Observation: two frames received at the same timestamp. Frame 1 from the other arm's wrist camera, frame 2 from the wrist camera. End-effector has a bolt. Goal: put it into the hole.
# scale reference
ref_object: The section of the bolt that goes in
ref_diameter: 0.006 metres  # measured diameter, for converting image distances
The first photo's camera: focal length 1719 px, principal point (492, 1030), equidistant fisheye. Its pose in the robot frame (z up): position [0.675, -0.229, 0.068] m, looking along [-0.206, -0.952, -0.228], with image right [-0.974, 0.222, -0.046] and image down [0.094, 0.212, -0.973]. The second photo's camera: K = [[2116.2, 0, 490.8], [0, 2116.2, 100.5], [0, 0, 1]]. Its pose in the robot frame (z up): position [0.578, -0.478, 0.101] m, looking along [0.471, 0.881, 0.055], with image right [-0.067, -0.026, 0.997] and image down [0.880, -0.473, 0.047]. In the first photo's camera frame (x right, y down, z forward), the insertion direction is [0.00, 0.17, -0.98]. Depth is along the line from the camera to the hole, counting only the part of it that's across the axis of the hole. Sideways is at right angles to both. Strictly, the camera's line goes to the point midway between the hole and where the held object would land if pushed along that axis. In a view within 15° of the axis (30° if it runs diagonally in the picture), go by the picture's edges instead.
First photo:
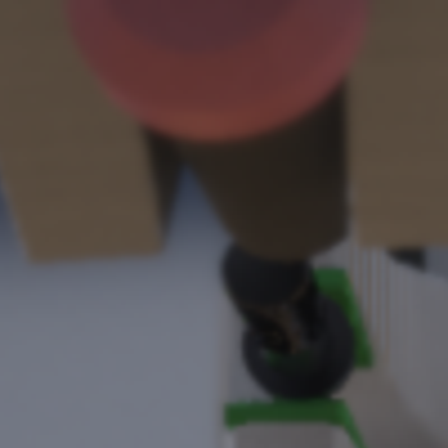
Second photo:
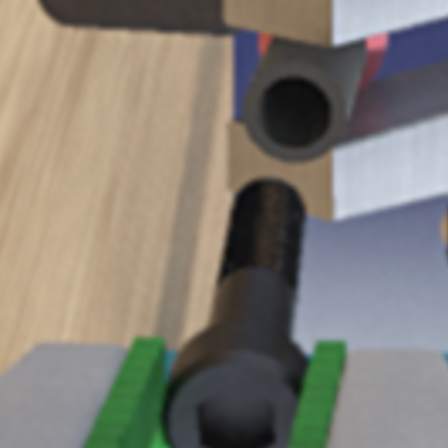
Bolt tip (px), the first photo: (264, 267)
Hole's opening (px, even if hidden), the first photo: (291, 185)
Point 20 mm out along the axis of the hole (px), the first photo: (325, 277)
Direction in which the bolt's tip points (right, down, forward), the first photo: [0.04, 0.23, -0.97]
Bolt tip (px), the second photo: (268, 210)
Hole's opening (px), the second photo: (294, 112)
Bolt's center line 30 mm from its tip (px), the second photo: (243, 380)
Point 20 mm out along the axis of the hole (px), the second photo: (266, 185)
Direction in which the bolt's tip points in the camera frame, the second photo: [-0.05, -0.31, 0.95]
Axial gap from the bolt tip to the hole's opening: 15.6 mm
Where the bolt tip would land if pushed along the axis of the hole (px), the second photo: (290, 152)
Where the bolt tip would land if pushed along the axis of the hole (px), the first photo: (228, 194)
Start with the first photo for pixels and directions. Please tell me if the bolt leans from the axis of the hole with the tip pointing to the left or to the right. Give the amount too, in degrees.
Right, 1°
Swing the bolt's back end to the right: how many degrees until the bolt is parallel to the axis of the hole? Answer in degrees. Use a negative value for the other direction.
1
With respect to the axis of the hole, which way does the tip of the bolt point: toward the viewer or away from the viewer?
Toward
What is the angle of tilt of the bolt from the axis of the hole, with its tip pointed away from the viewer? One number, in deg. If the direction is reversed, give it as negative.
-4
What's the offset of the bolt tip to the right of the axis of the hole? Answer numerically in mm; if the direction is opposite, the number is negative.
-3.3
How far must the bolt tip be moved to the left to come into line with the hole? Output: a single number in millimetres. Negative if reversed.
-3.3
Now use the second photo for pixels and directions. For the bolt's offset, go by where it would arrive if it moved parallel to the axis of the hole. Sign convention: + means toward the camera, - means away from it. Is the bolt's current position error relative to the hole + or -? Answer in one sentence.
The error is -.
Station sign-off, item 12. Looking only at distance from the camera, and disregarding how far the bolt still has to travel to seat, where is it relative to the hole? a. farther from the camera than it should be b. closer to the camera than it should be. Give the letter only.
a
